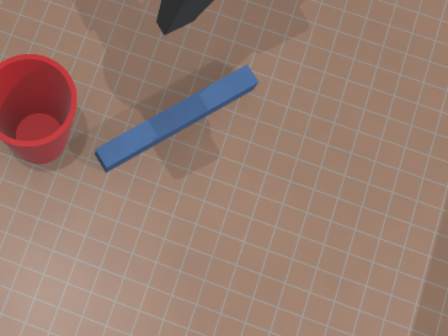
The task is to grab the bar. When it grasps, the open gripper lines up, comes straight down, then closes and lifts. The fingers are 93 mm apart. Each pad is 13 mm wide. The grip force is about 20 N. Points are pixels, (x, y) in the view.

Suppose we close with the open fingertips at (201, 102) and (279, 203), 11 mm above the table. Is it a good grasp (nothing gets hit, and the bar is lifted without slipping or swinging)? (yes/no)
no
